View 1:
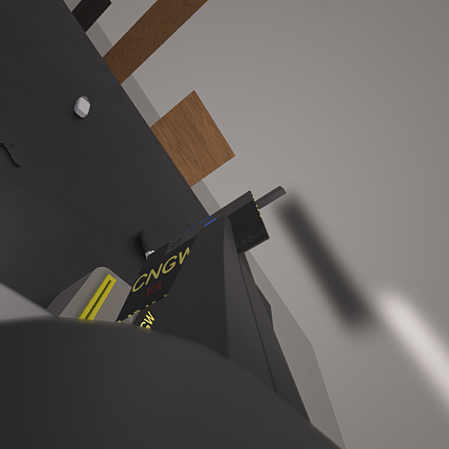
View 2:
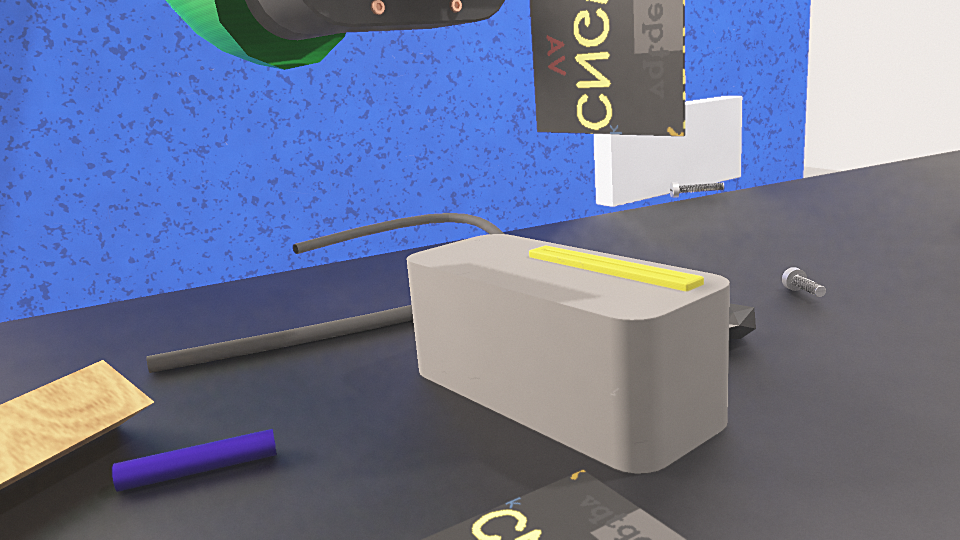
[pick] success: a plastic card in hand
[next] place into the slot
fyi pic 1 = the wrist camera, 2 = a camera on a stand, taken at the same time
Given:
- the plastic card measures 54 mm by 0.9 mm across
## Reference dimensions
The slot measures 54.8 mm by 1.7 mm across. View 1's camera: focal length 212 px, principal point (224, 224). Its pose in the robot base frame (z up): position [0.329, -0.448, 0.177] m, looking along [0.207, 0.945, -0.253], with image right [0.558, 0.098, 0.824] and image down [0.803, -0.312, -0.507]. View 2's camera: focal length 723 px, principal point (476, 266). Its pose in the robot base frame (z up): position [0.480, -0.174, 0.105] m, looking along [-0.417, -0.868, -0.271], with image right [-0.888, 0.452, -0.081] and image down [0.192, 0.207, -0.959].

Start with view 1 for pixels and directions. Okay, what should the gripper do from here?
It's lined up and straight, so push it straight in.

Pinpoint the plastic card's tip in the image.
(134, 284)

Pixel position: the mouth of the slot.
(92, 309)

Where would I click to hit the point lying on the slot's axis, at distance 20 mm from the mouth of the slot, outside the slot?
(113, 296)

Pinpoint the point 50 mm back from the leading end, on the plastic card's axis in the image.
(200, 243)

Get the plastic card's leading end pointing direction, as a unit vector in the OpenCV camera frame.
[-0.82, 0.51, 0.25]

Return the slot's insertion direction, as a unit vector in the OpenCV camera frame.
[-0.82, 0.51, 0.25]

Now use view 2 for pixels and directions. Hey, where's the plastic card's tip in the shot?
(603, 134)

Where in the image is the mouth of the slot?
(608, 261)

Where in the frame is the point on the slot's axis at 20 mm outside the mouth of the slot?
(605, 196)

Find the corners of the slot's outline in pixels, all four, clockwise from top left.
(543, 249), (546, 248), (685, 276), (681, 278)

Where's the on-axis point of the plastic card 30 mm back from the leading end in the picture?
(600, 23)

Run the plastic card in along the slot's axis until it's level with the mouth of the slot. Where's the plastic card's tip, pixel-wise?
(608, 261)

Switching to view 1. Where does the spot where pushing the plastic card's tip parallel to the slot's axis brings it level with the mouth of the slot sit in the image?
(92, 309)

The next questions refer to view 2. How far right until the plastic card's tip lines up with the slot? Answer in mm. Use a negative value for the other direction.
0.0
